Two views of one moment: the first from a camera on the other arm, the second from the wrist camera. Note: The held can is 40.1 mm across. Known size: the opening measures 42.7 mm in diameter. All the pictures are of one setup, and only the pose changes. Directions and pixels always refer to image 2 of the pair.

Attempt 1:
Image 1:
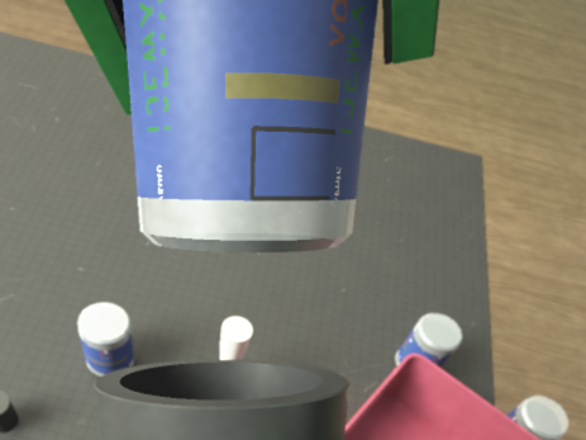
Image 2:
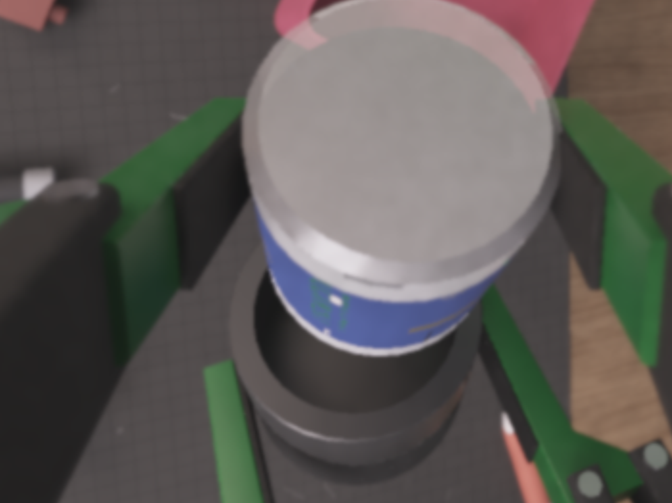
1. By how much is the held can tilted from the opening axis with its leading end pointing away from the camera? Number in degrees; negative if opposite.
8.9
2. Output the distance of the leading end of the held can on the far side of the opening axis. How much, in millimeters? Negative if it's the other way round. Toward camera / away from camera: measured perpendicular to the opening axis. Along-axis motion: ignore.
1.4
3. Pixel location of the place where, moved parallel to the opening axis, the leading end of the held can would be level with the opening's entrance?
(379, 299)
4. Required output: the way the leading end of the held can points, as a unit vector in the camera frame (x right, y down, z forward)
[-0.12, 0.46, 0.88]

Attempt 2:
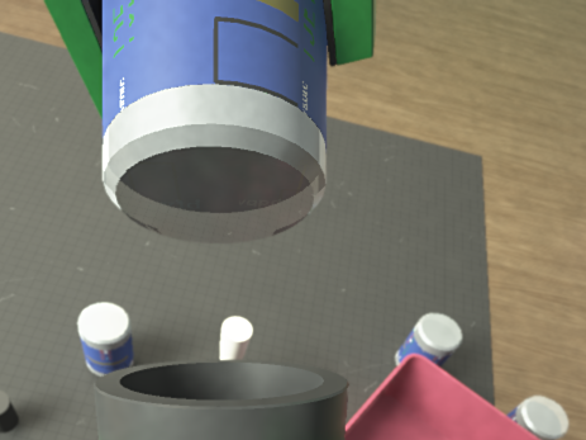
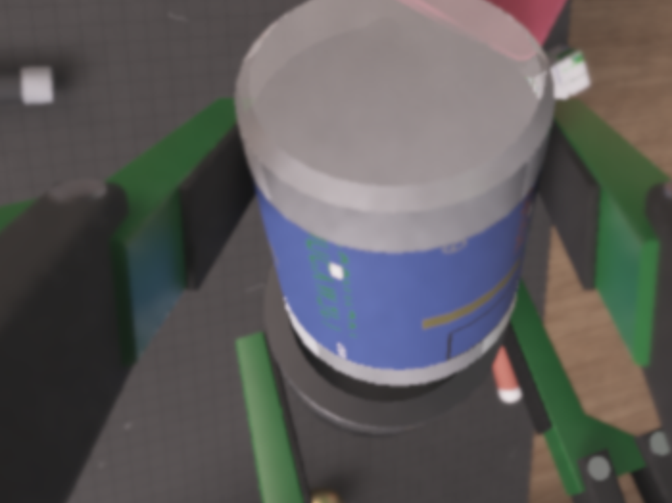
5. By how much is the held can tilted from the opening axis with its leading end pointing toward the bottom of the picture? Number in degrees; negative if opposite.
16.8
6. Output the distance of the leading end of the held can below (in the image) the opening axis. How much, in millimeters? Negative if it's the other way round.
3.3
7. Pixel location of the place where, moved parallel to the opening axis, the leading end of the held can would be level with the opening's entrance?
(388, 311)
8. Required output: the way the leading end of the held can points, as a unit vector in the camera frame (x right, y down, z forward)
[-0.01, 0.67, 0.74]

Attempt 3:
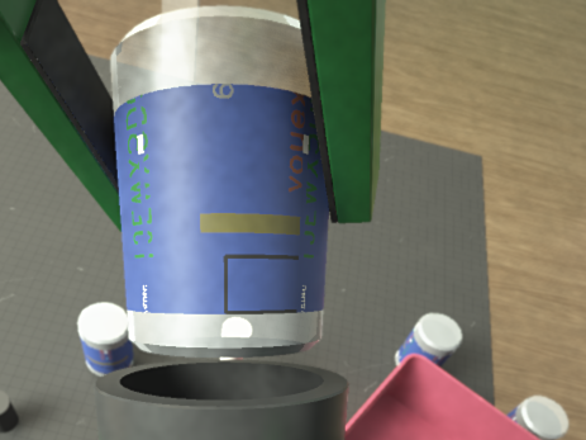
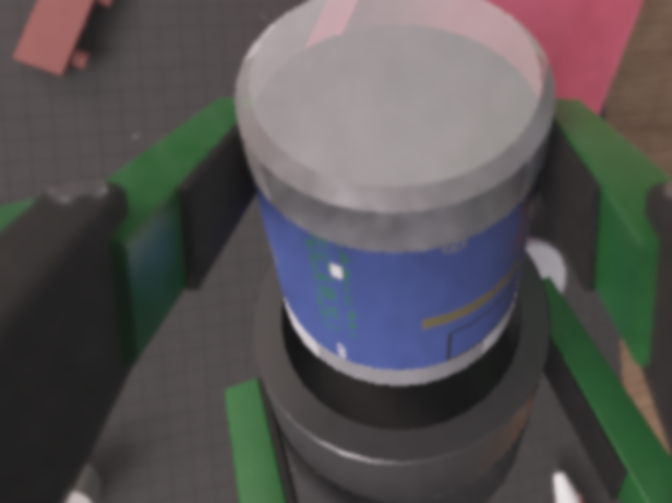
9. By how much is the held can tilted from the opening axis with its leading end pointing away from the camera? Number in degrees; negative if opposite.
0.0
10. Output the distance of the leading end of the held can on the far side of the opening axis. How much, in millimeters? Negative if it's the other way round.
2.5
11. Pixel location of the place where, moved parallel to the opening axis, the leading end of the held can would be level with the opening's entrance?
(401, 294)
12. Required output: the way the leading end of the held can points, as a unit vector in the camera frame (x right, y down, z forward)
[-0.01, 0.67, 0.74]

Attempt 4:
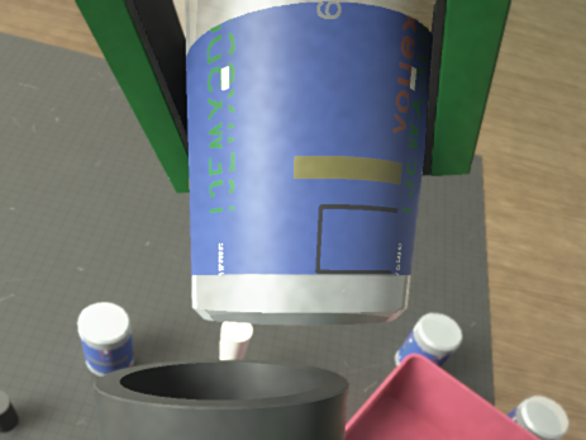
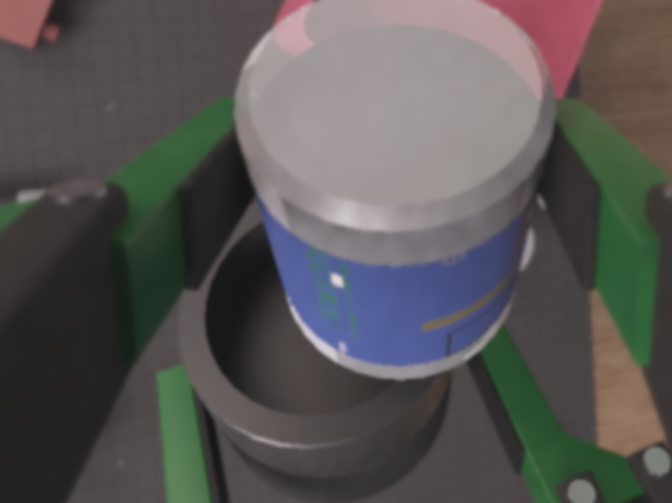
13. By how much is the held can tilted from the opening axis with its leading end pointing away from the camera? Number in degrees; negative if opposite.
0.0
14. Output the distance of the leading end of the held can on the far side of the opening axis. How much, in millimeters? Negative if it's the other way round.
-2.7
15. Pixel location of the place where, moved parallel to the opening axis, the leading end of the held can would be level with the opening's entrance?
(402, 299)
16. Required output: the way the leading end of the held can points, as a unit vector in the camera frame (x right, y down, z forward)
[-0.01, 0.63, 0.78]

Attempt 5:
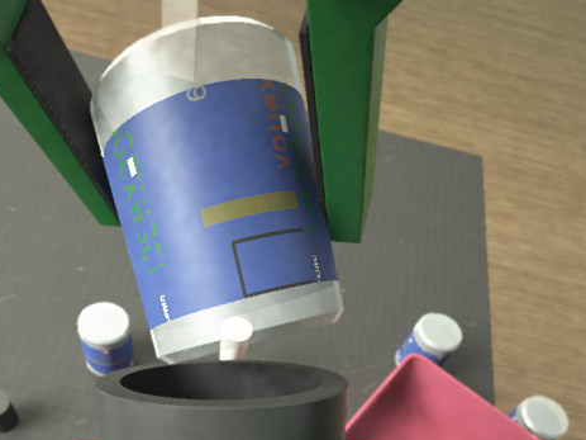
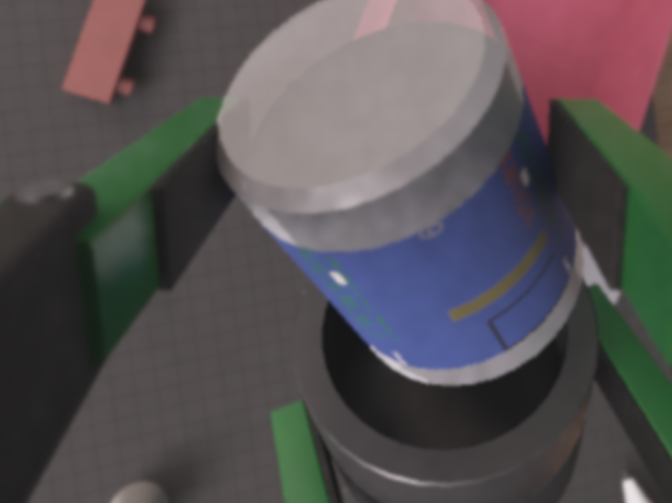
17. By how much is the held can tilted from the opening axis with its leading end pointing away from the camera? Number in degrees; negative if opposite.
-2.4
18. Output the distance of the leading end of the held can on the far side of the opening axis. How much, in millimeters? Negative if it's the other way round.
4.8
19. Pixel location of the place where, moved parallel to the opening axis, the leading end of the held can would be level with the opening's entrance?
(470, 294)
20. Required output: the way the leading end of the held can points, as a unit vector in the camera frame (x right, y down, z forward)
[0.34, 0.66, 0.67]
